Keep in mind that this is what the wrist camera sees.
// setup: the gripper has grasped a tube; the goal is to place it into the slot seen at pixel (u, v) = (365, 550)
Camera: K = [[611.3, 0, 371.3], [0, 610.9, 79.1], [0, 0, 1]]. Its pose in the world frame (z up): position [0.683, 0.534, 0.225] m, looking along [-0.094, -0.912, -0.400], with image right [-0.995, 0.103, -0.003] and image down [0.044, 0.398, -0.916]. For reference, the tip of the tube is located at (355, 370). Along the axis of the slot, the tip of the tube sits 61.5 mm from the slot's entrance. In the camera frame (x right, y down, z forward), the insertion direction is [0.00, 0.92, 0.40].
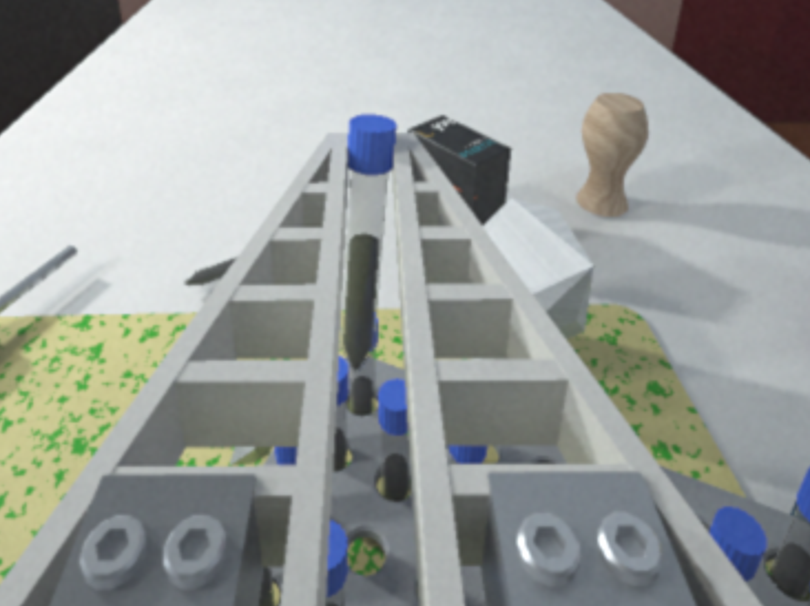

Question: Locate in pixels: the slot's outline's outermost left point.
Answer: (345, 551)

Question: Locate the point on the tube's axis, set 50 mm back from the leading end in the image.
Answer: (367, 199)

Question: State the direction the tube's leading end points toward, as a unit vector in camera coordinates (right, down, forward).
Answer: [-0.06, 0.95, 0.31]

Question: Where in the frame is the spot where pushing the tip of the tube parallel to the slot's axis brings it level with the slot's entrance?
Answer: (358, 519)

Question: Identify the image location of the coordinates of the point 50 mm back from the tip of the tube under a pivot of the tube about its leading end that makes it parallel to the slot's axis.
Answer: (352, 210)

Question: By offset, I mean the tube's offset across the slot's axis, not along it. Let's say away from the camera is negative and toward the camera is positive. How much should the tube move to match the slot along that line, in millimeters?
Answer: +9 mm

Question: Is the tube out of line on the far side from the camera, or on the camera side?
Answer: On the far side from the camera, 9 mm.

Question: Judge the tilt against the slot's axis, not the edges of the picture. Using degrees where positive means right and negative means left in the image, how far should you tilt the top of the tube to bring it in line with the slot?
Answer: -4°

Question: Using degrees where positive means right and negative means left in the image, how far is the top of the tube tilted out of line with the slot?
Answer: 4°

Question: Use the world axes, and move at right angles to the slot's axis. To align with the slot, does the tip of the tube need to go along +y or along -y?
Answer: +y

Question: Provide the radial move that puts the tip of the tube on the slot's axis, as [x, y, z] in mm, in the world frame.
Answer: [-1.4, 8.7, 0.0]

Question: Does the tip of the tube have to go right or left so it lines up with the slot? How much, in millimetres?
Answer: Right, 2 mm

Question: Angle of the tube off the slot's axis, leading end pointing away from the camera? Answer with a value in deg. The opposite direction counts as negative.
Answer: -5

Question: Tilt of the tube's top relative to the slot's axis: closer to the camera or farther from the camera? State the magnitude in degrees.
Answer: Farther, 5°

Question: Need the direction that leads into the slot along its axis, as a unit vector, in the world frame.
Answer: [0.00, 0.00, -1.00]
